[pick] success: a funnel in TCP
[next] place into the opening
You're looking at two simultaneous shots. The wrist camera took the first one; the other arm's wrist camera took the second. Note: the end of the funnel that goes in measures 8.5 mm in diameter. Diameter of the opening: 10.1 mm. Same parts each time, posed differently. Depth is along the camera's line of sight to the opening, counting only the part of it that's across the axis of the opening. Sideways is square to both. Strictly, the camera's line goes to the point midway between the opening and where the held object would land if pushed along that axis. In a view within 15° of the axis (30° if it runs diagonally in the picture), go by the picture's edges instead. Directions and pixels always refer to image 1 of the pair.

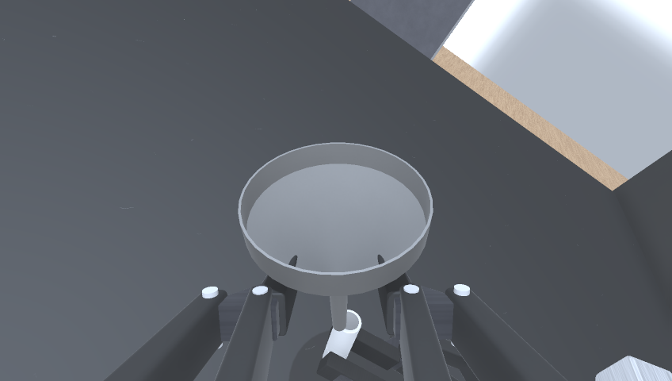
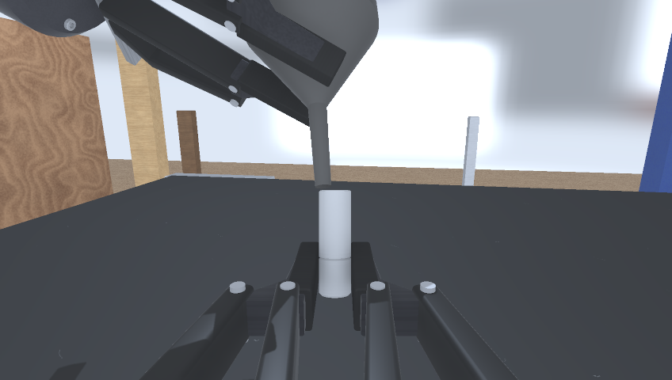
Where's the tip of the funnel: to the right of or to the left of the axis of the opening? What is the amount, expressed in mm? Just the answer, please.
3.8 mm left
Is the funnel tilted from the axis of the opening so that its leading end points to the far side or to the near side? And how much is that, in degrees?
6° to the far side
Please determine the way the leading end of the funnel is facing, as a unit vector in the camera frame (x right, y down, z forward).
[0.01, 0.76, 0.65]

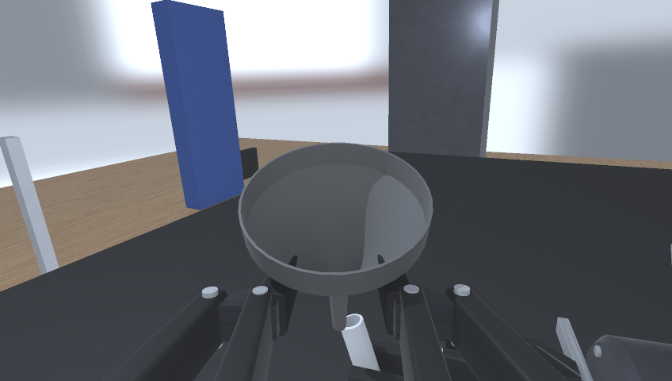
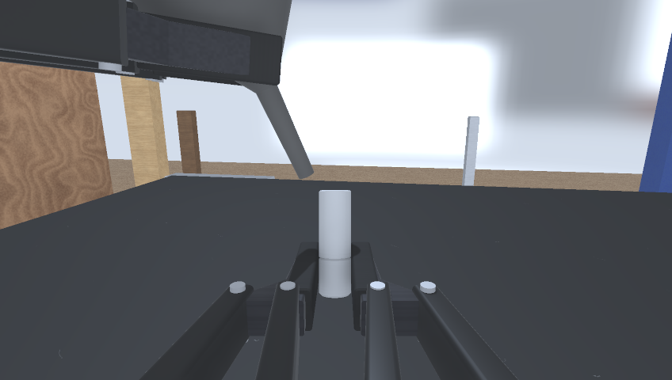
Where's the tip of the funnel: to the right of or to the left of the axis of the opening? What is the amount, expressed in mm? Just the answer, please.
6.1 mm left
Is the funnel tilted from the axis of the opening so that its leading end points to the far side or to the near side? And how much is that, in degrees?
32° to the far side
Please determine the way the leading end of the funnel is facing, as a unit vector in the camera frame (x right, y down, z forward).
[0.01, 0.76, 0.65]

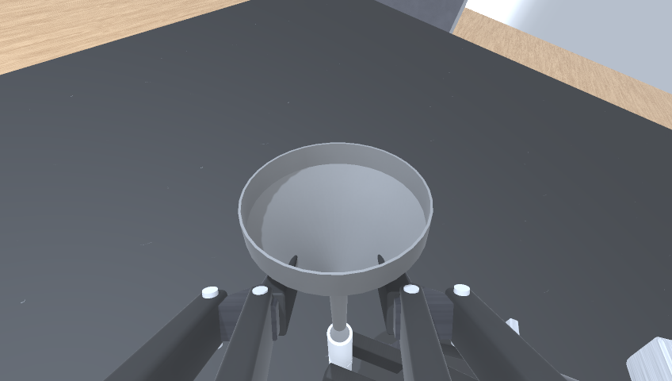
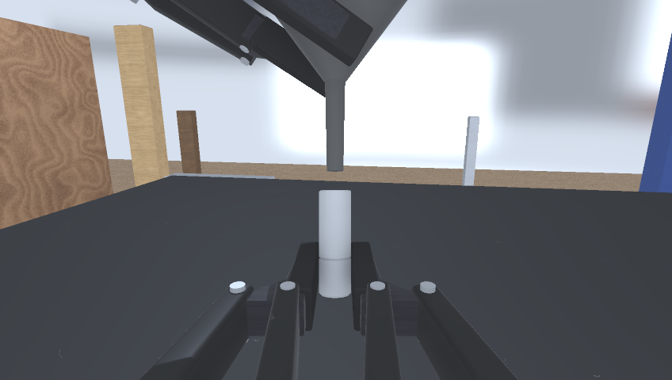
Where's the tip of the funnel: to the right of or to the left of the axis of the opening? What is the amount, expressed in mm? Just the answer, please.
0.0 mm
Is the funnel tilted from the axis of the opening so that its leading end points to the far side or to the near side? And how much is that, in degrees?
0°
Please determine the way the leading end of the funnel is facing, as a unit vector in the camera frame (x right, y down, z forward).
[0.01, 0.76, 0.65]
